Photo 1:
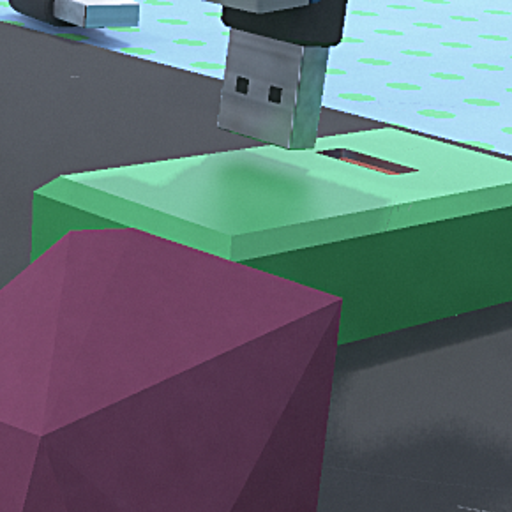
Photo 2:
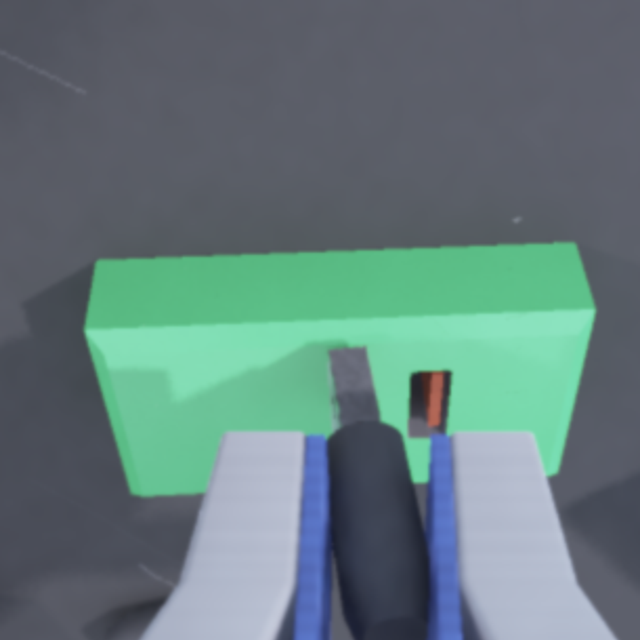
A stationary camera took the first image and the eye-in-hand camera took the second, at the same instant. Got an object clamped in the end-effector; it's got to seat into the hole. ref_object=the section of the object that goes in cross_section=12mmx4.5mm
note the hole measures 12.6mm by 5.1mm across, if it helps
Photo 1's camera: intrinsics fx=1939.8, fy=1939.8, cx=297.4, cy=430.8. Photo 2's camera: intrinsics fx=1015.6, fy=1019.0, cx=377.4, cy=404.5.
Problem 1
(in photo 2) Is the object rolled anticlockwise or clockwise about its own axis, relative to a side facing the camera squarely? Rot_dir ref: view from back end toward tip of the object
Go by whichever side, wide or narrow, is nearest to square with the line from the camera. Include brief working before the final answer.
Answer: Across its tip, its midline runs from (328, 384) to (367, 380)
Square to the camera, that would run from (328, 385) to (367, 378)
So it's rolled about 6° clockwise
So: Clockwise
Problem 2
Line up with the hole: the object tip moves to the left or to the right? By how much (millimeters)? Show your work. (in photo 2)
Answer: Tip at (348, 382), hole at (429, 405)
Gap along the axis ≈ 2.2 mm
Pushed straight in, it lands at (347, 368)
Its miss has a component of 77.6 px to the left
Scale that way ≈ 8.37 px/mm
Offset = 77.6 / 8.37 = 9.3 mm
So: Right, 9.3 mm
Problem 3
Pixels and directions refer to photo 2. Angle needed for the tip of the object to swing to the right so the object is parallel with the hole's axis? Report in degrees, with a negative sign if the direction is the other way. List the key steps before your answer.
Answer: Tip at (348, 382)
30 mm back along its center line: (389, 612)
If it were straight, that would be at (363, 613)
The difference has a component of 26.2 px to the right
At about 10.42 px/mm, that's 26.2 / 10.42 = 2.5 mm
Its back end leans asin(2.5 / 30) = 5° that way, so its tip points to the left
So: 5
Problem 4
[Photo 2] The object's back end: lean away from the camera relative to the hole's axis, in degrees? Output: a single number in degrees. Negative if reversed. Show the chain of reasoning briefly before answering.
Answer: If it were straight, the object would be seen about 48° from end-on
It's seen about 48° from end-on
Its back end leans 48 - 48 = 0°
So: 0
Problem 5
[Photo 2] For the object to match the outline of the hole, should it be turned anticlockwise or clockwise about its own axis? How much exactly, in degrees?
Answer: Clockwise, 1°
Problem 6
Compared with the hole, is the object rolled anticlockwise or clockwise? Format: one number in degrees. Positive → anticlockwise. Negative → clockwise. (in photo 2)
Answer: 1
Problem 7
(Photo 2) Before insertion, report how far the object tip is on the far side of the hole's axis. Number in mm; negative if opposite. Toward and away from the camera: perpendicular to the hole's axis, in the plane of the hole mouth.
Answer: -8.1
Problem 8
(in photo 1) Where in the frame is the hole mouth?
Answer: (366, 161)
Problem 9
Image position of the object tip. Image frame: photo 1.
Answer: (265, 138)
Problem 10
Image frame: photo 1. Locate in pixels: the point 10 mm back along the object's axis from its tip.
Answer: (277, 52)
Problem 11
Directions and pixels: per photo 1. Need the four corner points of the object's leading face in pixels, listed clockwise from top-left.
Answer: (215, 128), (242, 127), (315, 149), (289, 150)
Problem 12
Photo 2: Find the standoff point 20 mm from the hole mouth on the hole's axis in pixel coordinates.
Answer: (447, 543)
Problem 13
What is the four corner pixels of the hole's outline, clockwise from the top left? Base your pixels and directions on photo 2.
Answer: (409, 371), (453, 369), (446, 437), (406, 439)
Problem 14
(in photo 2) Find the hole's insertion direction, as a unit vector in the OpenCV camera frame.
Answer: [-0.07, -0.75, 0.66]
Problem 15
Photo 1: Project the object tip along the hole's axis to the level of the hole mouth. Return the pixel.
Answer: (263, 157)
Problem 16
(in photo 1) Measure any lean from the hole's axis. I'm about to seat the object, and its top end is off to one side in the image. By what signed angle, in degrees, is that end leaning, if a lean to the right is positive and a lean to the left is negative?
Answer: 4°
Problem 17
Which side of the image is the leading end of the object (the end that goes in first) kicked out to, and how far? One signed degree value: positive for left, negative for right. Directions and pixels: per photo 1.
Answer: 4°
